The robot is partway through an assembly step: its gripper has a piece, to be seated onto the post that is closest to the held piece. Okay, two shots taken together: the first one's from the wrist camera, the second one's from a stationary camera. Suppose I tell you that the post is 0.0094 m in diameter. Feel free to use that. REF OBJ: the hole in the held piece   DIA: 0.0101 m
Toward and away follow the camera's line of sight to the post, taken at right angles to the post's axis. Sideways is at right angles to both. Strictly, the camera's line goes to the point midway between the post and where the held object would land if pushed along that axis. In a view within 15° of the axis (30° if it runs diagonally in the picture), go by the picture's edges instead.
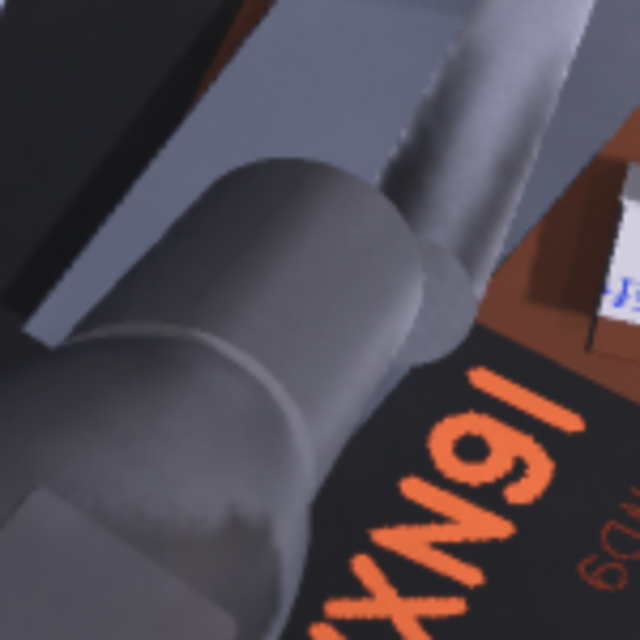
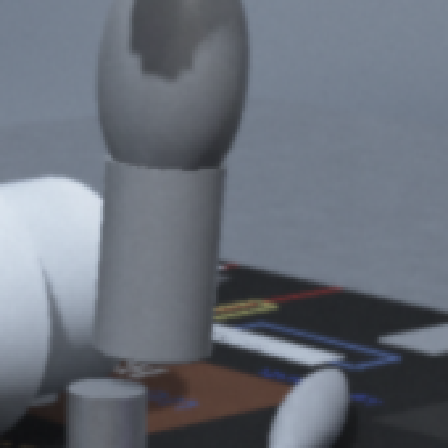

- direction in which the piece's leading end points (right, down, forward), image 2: [-0.06, 0.95, 0.30]
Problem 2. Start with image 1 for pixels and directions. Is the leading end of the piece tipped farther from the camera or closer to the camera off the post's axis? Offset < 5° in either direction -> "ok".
ok
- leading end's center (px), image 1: (303, 267)
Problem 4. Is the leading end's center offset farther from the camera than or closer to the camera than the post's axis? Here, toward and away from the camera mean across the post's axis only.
closer
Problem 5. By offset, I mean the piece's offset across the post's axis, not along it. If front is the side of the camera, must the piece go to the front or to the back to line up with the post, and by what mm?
To the back, 1 mm.
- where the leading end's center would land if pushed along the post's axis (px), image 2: (150, 383)
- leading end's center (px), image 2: (151, 351)
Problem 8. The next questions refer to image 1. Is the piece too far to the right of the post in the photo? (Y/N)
N
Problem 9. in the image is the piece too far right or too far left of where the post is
too far left
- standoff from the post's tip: 4 mm
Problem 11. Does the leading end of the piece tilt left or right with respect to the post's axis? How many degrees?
right, 3°
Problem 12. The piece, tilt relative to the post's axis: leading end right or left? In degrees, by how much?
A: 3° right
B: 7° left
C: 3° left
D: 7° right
A
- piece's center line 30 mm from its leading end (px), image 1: (102, 539)
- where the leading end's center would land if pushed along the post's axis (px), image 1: (319, 239)
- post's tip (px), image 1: (398, 299)
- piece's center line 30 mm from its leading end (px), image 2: (171, 95)
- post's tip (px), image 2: (107, 388)
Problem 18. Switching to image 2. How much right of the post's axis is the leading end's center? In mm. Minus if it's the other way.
5
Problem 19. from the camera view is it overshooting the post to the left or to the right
to the right
